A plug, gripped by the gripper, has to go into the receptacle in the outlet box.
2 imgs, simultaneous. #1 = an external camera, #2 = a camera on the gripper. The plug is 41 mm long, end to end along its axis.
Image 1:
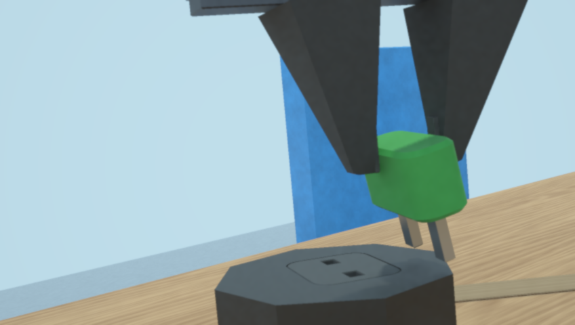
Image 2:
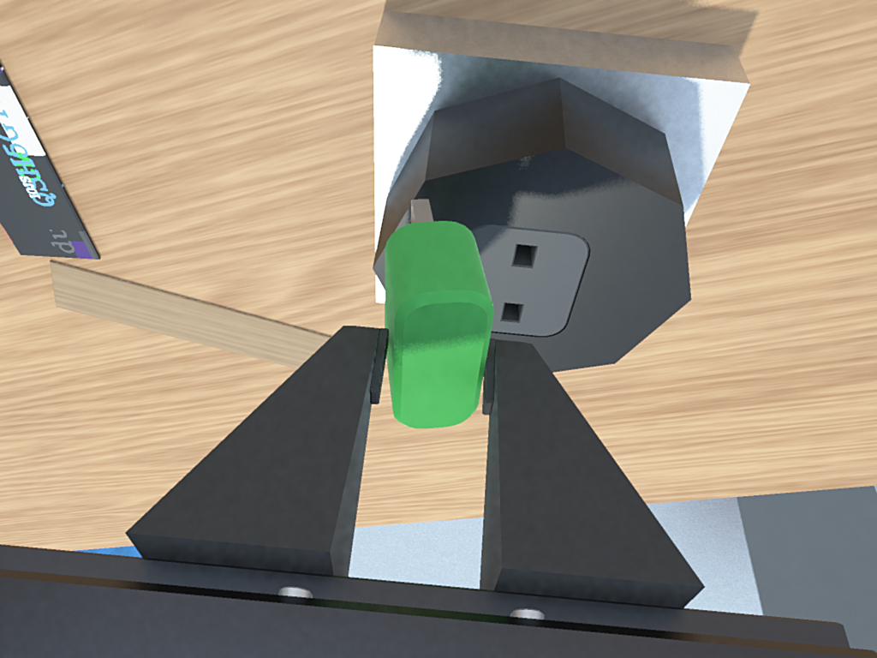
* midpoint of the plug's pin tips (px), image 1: (429,251)
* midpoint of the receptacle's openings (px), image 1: (341,267)
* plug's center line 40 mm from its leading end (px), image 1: (402,143)
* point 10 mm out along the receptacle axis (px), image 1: (339,240)
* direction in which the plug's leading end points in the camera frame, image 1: [0.27, 0.94, 0.20]
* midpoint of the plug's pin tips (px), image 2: (417,244)
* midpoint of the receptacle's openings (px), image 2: (517,285)
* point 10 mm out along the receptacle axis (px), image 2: (518,313)
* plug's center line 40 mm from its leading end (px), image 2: (440,368)
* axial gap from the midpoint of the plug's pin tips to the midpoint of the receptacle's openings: 4.4 mm
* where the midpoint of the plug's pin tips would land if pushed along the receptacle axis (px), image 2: (419,233)
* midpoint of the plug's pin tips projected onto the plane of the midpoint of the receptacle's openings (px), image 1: (430,264)

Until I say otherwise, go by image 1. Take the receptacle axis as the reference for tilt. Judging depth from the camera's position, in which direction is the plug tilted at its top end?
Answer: Toward the camera's position

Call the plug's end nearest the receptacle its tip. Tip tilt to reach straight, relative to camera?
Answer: 8° toward the camera.

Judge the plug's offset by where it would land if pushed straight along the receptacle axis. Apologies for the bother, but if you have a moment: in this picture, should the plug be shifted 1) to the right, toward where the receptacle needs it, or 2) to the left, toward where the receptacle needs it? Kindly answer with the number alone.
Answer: 2

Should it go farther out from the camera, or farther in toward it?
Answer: Farther out from the camera, 2.7 mm.

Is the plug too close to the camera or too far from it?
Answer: Too close

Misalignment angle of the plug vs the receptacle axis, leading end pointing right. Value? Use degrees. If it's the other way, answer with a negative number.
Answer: 10

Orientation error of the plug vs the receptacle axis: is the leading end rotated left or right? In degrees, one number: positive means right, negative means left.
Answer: 10
